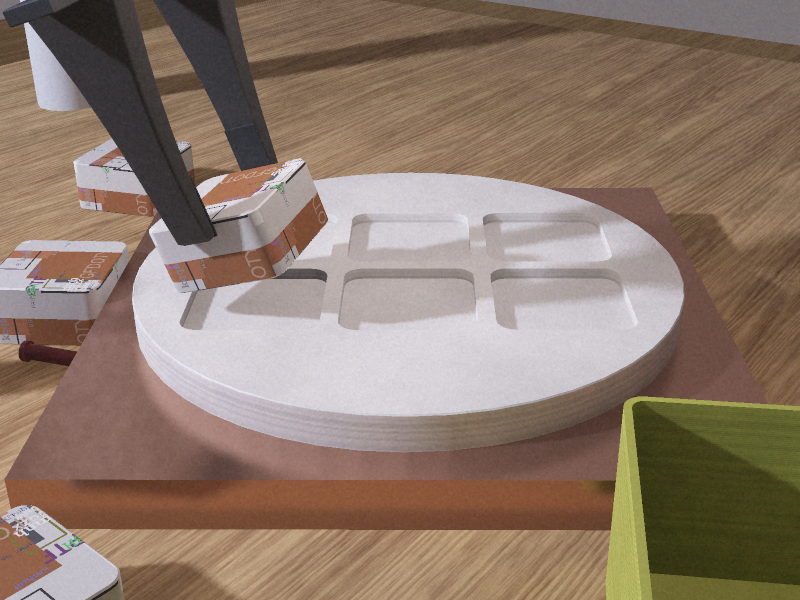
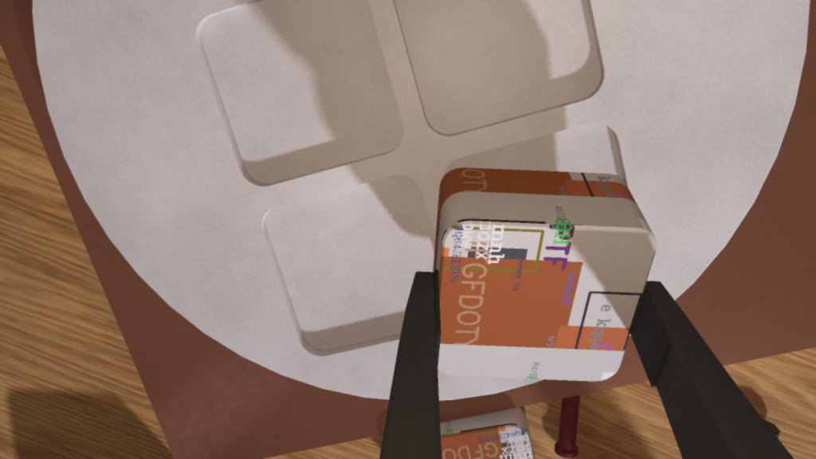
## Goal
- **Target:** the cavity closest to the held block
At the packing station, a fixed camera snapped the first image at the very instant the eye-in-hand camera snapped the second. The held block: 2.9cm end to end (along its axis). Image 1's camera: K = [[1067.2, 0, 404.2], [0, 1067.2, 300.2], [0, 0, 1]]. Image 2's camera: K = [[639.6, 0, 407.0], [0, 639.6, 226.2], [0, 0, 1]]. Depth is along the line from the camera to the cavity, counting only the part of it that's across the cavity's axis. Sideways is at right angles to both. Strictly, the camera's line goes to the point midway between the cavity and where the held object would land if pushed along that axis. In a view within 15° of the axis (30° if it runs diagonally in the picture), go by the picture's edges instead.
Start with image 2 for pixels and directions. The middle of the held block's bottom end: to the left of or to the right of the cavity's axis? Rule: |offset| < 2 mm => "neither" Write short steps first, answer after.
Leading end at [522, 247], cavity at [543, 224]
Gap along the axis ≈ 16.0 mm
Pushed straight in, it lands at [518, 233]
Its miss has a component of 26.5 px to the left
Scale that way ≈ 3.06 px/mm
Offset = 26.5 / 3.06 = 8.7 mm
Answer: Left

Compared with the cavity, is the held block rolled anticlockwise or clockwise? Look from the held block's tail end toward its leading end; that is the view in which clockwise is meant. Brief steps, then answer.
Across its leading end, its midline runs from [436, 243] to [608, 250]
Matched to the cavity, that would run from [439, 266] to [610, 227]
So it's rolled about 19° clockwise
Answer: Clockwise

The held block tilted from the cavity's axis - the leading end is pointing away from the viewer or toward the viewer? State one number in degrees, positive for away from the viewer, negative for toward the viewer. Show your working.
Leading end at [522, 247]
20 mm back along its center line: [532, 288]
If it were straight, that would be at [529, 268]
The difference has a component of 21.0 px away from the viewer
At about 3.36 px/mm, that's 21.0 / 3.36 = 6.2 mm
Its tail end leans asin(6.2 / 20) = 18° that way, so its leading end points toward the viewer
Answer: -18

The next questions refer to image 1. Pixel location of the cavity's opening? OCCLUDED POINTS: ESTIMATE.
[256, 297]

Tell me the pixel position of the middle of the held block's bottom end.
[254, 255]

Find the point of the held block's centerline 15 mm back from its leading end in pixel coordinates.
[240, 224]

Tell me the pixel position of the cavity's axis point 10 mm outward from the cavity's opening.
[254, 276]

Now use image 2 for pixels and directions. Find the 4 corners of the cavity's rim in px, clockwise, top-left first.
[437, 163], [613, 116], [647, 283], [480, 321]

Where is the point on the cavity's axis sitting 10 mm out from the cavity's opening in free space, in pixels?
[547, 232]

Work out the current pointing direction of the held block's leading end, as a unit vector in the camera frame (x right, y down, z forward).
[0.01, -0.55, 0.83]

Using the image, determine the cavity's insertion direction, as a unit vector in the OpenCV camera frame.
[0.09, -0.26, 0.96]

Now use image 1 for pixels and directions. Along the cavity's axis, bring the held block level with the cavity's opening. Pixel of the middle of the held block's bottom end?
[257, 288]
